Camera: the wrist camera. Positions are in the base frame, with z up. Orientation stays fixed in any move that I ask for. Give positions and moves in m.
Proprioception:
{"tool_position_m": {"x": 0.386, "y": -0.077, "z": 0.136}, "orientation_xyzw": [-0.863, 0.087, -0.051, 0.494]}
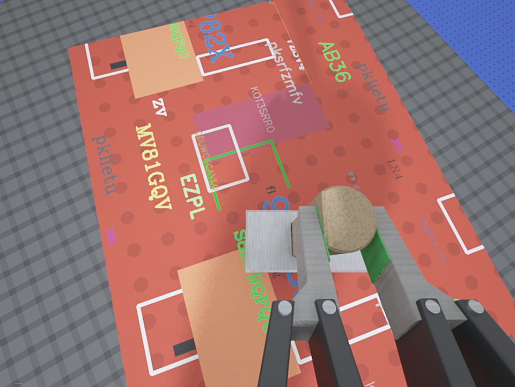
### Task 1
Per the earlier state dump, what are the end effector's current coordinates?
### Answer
{"x": 0.386, "y": -0.077, "z": 0.136}
